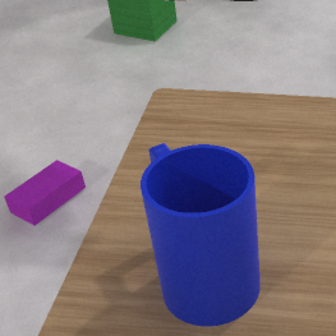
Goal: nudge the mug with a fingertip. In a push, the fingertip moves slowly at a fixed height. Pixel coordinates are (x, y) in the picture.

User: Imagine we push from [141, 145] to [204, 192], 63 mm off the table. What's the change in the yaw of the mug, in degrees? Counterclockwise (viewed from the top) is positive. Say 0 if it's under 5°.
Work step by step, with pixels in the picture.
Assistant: In the picture, it goes mostly right.
The center of mass is at [201, 237]. Projected to the push's height, it's at [198, 217].
The push's line passes above the center of mass.
Pushing right, above the center of mass, turns it clockwise.
Answer: -14
